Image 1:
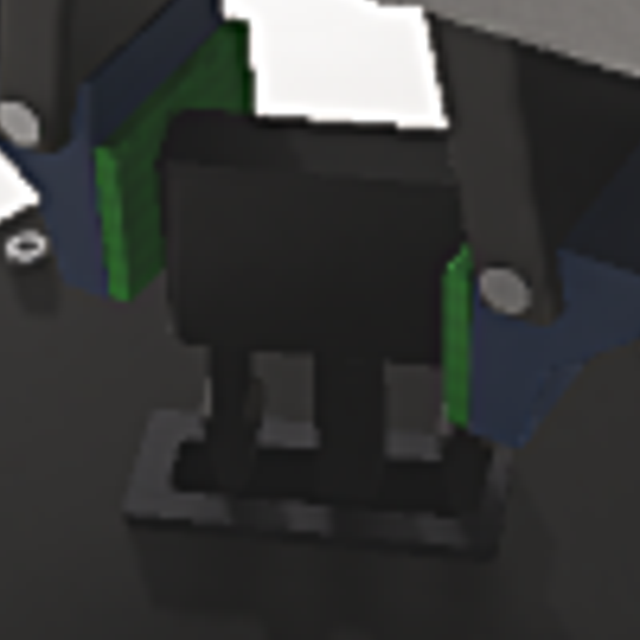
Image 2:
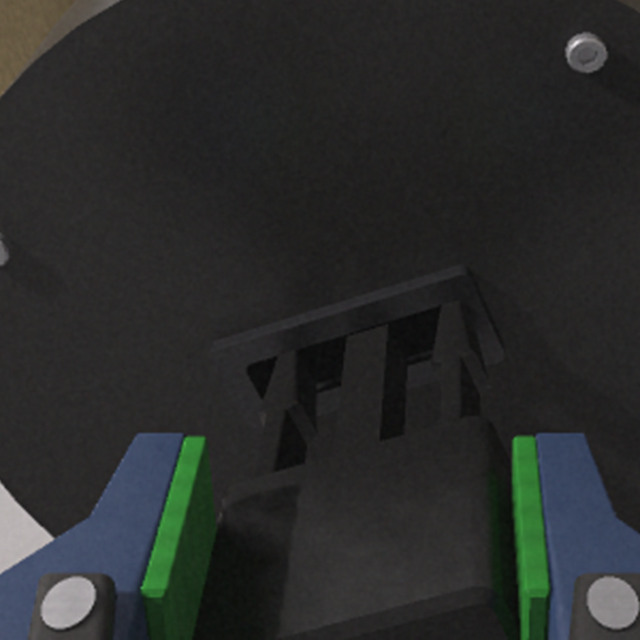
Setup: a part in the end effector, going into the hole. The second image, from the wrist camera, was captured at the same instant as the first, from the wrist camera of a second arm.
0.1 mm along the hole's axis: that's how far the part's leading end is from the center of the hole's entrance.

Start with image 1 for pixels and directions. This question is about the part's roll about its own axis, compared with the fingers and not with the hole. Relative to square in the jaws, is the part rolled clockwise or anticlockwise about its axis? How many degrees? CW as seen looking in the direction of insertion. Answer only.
21° anticlockwise
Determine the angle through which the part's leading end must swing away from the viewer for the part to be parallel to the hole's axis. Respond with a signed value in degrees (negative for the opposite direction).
0
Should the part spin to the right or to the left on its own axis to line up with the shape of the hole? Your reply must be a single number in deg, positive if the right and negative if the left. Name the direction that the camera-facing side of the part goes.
0
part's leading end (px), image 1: [352, 475]
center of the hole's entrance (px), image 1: [319, 477]
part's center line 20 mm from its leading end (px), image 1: [348, 324]
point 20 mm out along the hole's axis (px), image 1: [313, 325]
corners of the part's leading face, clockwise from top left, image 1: [230, 439], [487, 463], [478, 512], [217, 488]
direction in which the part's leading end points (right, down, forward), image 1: [0.03, 0.65, 0.76]
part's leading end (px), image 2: [377, 347]
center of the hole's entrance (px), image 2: [356, 356]
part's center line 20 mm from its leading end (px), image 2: [366, 480]
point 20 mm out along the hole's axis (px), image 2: [342, 489]
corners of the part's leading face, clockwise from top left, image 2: [276, 355], [460, 299], [479, 339], [298, 393]
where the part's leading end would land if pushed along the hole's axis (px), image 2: [377, 346]
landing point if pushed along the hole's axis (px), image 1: [352, 476]
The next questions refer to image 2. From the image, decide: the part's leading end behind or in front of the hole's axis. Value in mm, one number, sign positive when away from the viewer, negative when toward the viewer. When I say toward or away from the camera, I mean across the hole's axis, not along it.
-2
